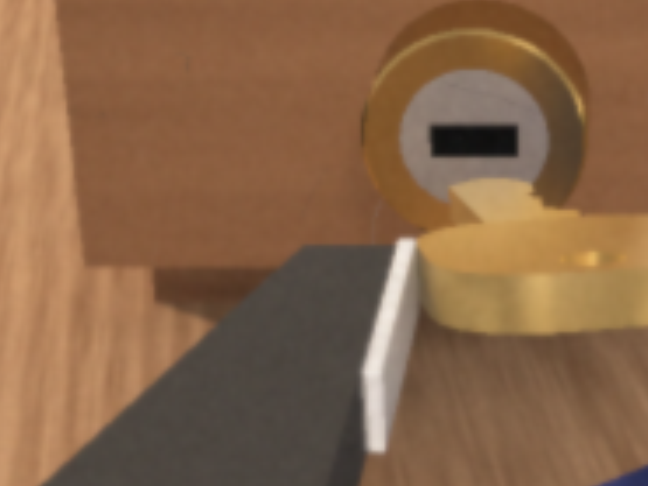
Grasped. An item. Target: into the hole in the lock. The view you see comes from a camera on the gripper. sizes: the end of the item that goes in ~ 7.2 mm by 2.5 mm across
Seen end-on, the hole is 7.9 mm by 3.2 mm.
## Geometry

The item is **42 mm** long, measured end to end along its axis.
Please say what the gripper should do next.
Tilt the item's back end 11° left and 15° away from the camera, pivoting on its tip. Shift the item 2 mm left and 3 mm away from the camera. Then push it straight in.
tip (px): (489, 194)
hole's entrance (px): (474, 139)
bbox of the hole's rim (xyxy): [429, 123, 518, 156]
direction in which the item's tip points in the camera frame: [-0.23, -0.15, 0.96]
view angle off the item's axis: 13°
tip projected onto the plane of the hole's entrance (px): (504, 112)
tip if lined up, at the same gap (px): (455, 224)
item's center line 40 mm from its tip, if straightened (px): (444, 433)
